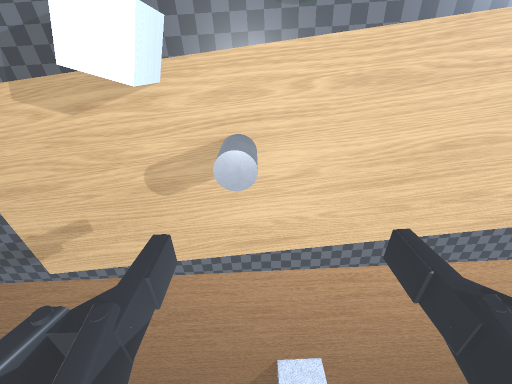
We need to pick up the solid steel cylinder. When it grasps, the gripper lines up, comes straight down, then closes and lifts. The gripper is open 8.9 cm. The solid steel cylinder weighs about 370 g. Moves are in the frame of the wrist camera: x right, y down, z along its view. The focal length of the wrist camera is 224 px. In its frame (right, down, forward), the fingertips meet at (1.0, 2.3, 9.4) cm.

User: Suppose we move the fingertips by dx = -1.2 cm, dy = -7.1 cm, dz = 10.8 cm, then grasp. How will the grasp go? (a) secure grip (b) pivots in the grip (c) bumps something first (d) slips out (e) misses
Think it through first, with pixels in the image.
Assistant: Open fingertips: (205, 139) and (304, 137)
Their height above the table: 1.3 cm
Way in: clear.
The fingers overlap it by 3.5 cm from their tips.
They meet a corner or a slope.
That's too steep for friction to hold.
Answer: d

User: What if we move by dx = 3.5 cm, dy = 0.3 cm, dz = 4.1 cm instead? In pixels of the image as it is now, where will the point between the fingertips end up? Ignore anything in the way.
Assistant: (331, 235)

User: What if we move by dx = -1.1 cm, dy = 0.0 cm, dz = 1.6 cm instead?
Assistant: (255, 238)
